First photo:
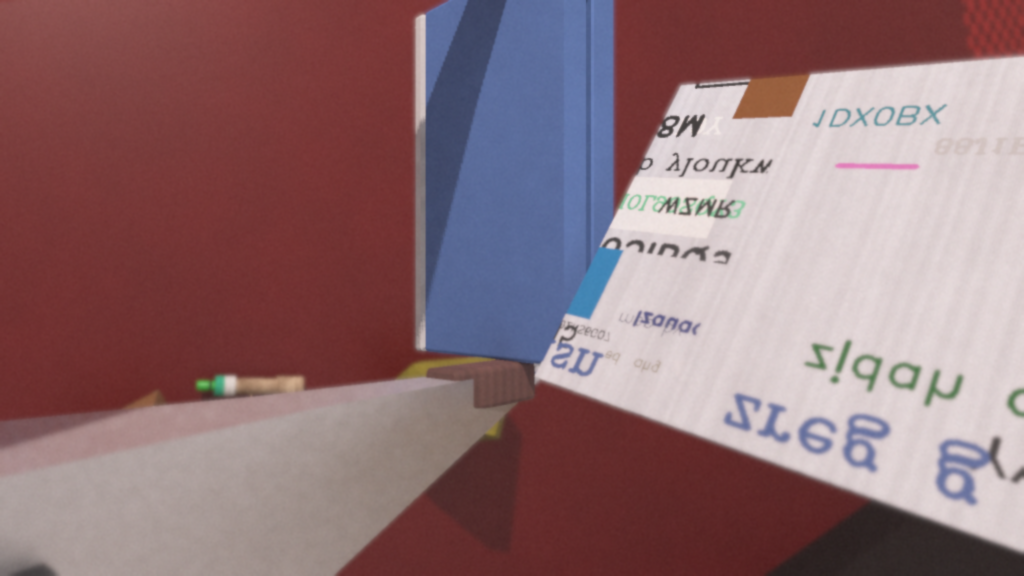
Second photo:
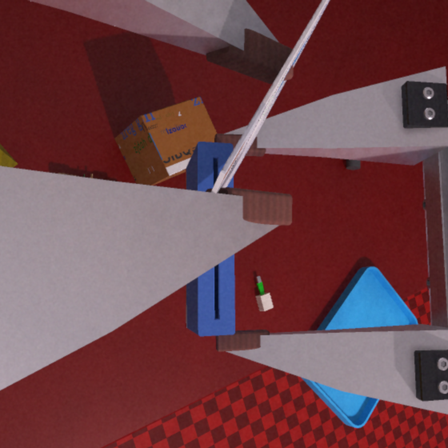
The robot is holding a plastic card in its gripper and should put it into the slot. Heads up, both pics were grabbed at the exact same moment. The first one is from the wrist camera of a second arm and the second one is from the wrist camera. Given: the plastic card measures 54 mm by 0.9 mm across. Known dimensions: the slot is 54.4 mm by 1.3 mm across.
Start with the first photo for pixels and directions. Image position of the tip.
(613, 222)
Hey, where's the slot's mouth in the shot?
(589, 158)
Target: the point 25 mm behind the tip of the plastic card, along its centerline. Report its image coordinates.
(768, 237)
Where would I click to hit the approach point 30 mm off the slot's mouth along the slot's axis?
(777, 122)
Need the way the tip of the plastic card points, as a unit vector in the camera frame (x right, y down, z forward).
[-0.69, -0.16, 0.71]
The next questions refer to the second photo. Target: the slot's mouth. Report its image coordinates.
(216, 237)
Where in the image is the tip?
(215, 204)
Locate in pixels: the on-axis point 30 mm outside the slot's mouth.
(233, 226)
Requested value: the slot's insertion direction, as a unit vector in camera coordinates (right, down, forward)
[-0.31, 0.11, 0.95]
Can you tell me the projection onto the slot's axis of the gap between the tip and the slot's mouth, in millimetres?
4
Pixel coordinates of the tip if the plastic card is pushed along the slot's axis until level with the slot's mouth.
(213, 206)
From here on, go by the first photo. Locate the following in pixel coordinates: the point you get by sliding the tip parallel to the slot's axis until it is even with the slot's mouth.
(593, 224)
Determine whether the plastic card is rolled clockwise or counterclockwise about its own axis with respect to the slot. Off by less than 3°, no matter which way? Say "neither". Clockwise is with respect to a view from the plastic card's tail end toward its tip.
clockwise
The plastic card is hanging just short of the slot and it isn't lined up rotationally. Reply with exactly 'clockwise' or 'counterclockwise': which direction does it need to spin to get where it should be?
counterclockwise
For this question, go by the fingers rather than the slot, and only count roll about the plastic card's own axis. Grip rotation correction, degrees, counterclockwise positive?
+30°
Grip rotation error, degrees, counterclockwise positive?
-30°
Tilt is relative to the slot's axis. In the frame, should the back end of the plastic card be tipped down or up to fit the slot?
up
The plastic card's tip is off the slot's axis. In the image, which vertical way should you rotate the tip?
Down
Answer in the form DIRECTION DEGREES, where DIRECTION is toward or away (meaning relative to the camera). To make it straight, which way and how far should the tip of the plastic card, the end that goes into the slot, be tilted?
toward 2
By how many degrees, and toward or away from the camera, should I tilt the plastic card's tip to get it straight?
2 degrees, toward the camera.
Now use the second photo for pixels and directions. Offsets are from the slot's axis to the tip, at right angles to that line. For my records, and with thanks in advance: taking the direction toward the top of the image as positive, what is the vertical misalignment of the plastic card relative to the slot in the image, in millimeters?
+10 mm
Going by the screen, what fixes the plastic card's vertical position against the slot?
Bring it lower
